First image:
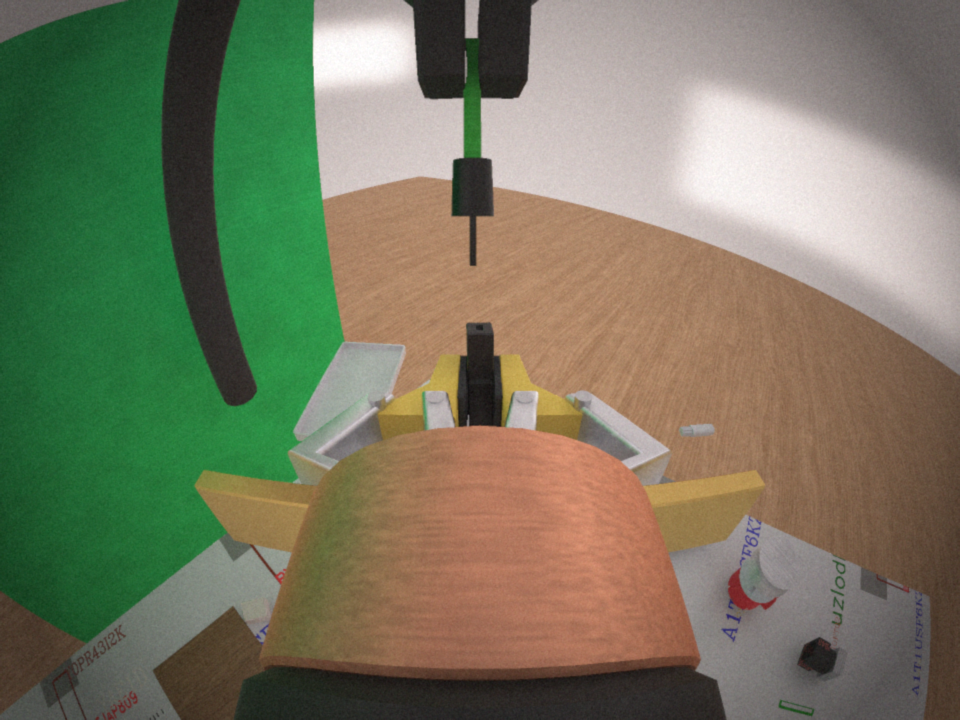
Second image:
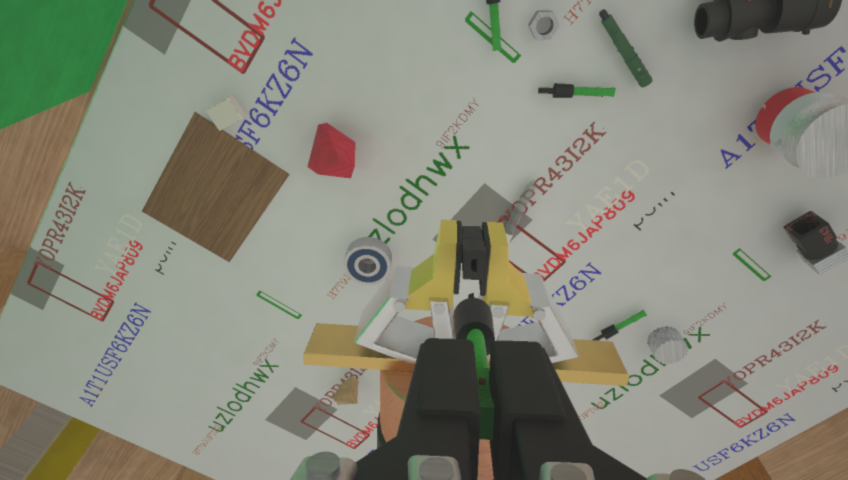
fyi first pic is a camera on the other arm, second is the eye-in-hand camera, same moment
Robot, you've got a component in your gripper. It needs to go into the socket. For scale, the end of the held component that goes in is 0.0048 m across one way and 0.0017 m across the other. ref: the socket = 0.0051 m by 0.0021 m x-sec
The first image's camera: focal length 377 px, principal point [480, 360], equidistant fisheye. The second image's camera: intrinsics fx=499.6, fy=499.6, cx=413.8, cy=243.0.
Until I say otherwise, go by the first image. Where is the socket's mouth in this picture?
[479, 327]
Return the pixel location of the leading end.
[472, 265]
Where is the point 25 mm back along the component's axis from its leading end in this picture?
[472, 169]
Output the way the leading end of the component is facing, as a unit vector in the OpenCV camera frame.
[0.00, 0.93, 0.38]
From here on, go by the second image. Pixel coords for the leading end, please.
[470, 299]
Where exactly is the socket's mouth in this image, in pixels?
[474, 265]
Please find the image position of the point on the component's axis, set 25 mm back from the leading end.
[474, 336]
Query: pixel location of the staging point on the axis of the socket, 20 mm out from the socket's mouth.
[477, 287]
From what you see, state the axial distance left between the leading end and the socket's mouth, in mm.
18.7 mm
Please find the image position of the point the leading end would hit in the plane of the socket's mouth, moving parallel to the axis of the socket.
[468, 277]
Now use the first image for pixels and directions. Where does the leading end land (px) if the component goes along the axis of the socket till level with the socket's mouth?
[473, 332]
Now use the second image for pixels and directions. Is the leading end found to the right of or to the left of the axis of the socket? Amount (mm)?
Left, 2.3 mm
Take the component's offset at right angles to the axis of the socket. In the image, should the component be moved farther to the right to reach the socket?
Yes
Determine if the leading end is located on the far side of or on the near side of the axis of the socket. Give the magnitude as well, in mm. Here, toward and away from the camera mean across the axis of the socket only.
Far side, 4.2 mm
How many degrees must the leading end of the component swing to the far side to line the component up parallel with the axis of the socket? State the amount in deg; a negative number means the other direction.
-1
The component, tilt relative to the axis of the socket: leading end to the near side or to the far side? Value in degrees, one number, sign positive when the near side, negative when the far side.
-1
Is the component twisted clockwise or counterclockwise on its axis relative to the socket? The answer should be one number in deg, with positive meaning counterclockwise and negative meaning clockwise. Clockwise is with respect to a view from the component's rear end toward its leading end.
-1
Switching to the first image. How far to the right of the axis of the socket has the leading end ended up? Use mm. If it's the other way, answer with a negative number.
-1.6
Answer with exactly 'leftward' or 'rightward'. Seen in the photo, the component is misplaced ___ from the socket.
leftward
